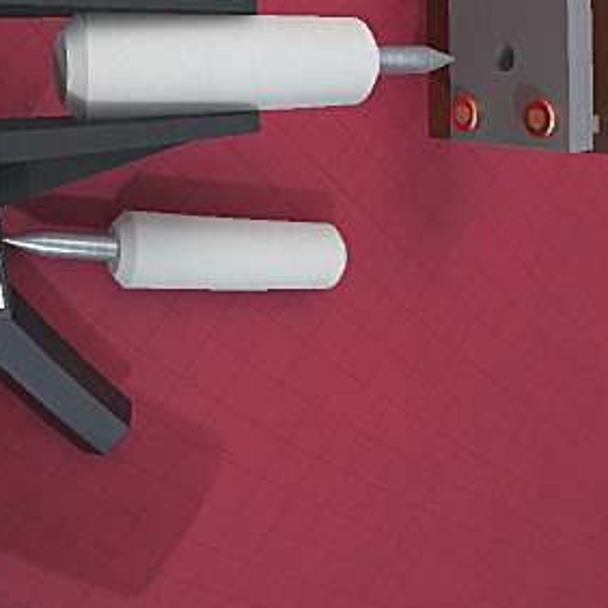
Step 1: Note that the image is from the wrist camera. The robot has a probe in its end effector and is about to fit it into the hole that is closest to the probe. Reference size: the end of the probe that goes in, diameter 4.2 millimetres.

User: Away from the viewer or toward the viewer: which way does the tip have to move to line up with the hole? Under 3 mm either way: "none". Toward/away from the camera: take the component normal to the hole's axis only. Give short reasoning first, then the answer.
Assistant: Tip at [453, 59], hole at [504, 57]
Gap along the axis ≈ 10.5 mm
Pushed straight in, it lands at [497, 58]
Its miss has a component of 7.0 px away from the viewer
Scale that way ≈ 4.28 px/mm
Offset = 7.0 / 4.28 = 1.6 mm
=> none

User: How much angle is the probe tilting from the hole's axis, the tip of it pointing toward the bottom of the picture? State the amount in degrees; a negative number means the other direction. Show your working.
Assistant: Tip at [453, 59]
50 mm back along its center line: [152, 64]
If it were straight, that would be at [152, 64]
The difference has a component of 0.0 px toward the top of the picture
At about 8.37 px/mm, that's 0.0 / 8.37 = 0.0 mm
Its rear end leans asin(0.0 / 50) = 0° that way
=> 0

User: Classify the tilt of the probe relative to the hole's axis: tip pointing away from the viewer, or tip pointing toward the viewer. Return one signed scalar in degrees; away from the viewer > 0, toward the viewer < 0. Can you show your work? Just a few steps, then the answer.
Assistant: If it were straight, the probe would be seen about 46° from end-on
It's seen about 46° from end-on
Its rear end leans 46 - 46 = 0°
=> 0
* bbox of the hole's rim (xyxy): [493, 43, 514, 71]
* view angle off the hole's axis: 42°
